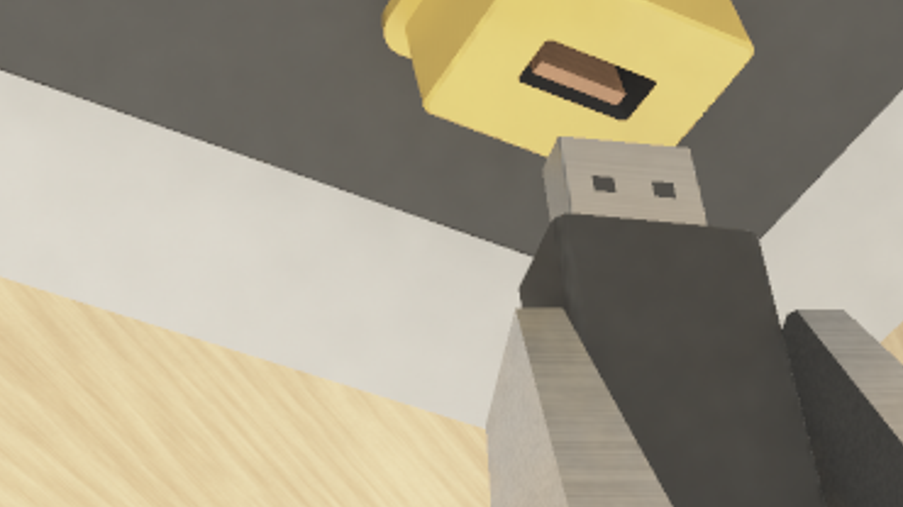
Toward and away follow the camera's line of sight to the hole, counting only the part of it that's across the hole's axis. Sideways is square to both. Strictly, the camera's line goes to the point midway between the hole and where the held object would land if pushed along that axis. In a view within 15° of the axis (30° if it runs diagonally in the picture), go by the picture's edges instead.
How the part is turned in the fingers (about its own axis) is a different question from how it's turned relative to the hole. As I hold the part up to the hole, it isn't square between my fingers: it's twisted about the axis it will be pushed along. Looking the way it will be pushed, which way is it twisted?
Clockwise
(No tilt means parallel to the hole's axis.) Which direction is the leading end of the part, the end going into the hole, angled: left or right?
right
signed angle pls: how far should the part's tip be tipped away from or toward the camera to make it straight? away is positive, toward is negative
+5.5°
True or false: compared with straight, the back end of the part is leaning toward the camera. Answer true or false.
false
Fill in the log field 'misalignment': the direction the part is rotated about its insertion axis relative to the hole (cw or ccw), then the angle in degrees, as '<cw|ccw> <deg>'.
ccw 17.8
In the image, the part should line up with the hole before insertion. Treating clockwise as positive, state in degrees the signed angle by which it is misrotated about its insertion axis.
-17.8°
